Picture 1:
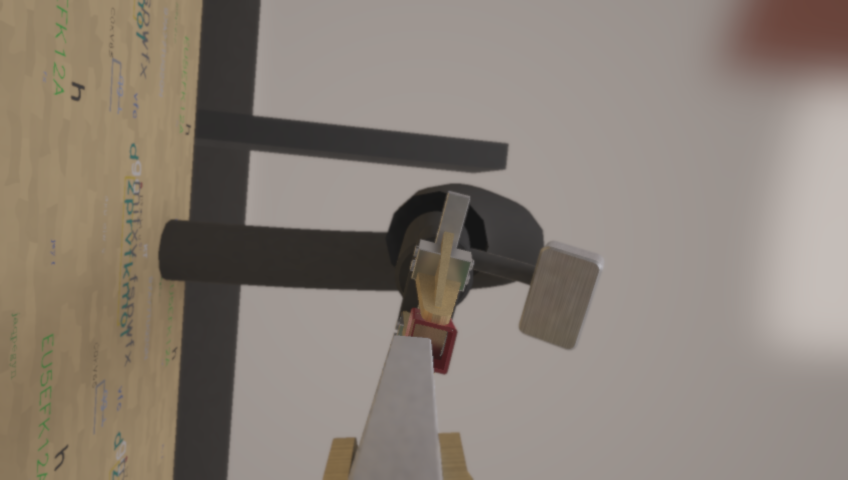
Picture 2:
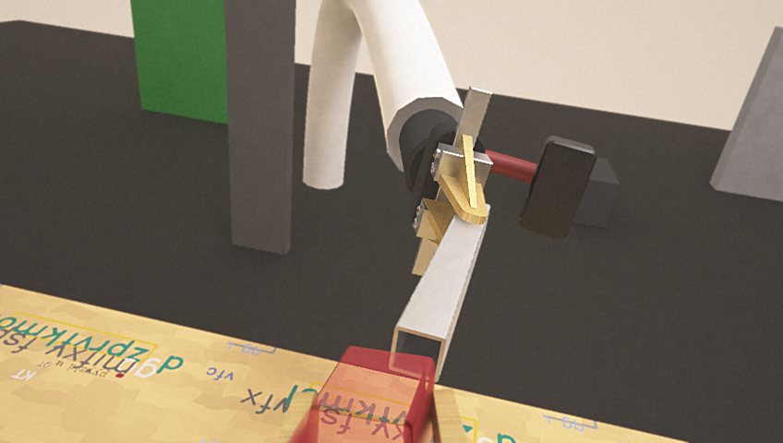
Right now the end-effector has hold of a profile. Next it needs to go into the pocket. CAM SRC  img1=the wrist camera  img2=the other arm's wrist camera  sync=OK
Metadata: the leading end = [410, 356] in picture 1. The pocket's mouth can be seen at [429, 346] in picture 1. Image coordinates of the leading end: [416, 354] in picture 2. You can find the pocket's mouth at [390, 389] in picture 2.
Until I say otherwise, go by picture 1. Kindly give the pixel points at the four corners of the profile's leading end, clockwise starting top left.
[392, 335], [431, 338], [427, 377], [388, 373]
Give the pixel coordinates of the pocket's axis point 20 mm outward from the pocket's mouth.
[431, 356]
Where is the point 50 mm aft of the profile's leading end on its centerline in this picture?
[406, 390]
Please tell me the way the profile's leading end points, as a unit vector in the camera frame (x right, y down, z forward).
[0.00, 0.00, 1.00]
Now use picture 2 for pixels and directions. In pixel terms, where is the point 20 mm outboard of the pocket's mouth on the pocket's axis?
[410, 344]
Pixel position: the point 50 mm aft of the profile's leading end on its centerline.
[445, 283]
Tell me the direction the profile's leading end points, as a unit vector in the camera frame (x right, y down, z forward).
[-0.26, 0.30, -0.92]
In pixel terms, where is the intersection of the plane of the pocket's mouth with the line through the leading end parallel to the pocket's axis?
[389, 420]
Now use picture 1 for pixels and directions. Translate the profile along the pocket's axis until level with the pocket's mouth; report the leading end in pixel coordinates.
[410, 342]
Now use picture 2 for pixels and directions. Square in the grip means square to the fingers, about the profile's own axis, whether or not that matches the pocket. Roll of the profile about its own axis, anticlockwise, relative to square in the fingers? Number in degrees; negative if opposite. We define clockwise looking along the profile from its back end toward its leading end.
-7
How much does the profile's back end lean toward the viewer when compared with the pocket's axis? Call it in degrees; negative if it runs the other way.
-1
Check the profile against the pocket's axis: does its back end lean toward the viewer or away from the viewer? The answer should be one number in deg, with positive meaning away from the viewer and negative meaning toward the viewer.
1
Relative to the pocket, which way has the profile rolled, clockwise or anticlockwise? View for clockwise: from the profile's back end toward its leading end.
Anticlockwise
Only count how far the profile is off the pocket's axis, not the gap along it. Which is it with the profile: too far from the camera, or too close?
Too far from the camera, 8.4 mm.
